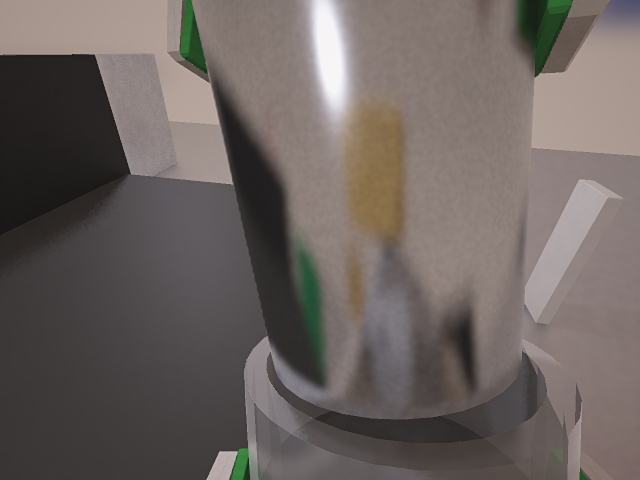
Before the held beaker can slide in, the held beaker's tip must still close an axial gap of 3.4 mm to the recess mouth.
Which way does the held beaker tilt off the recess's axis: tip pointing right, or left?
right
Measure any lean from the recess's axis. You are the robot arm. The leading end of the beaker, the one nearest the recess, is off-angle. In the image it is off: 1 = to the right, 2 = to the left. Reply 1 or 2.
1
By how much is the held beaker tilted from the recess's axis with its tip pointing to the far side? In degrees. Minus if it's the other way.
+2.1
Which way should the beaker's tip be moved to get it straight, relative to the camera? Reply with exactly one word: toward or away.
toward
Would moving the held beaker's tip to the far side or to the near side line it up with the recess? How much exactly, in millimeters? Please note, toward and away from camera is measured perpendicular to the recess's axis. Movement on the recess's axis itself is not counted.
3.4 mm to the far side
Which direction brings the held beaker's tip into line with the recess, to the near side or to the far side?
far side
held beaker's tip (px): [386, 341]
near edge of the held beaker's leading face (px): [387, 419]
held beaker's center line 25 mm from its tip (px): [374, 217]
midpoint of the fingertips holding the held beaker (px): [340, 66]
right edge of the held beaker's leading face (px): [511, 339]
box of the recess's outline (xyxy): [266, 312, 546, 442]
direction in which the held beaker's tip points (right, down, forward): [0.12, 0.99, 0.10]
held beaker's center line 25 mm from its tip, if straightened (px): [384, 216]
